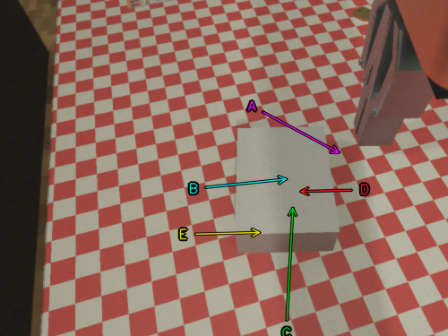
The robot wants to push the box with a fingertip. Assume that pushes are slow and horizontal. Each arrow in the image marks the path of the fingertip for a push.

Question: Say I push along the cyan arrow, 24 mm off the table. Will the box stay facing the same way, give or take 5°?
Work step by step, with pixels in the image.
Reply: The push goes from (205, 187) to (285, 179).
In the image, it goes mostly right.
The center of mass is at (283, 186). Projected to the push's height, it's at (283, 180).
The push's line passes through the center of mass.
Pushing right, through the center of mass, slides it with almost no turn.
Answer: Yes
